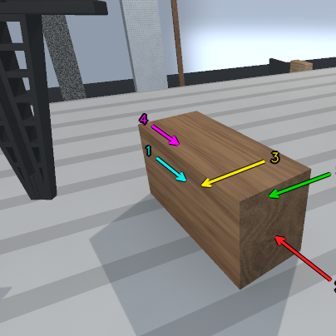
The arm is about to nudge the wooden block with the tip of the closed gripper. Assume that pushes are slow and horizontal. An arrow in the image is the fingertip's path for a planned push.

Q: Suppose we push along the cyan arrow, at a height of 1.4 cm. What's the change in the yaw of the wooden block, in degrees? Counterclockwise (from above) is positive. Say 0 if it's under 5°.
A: 0
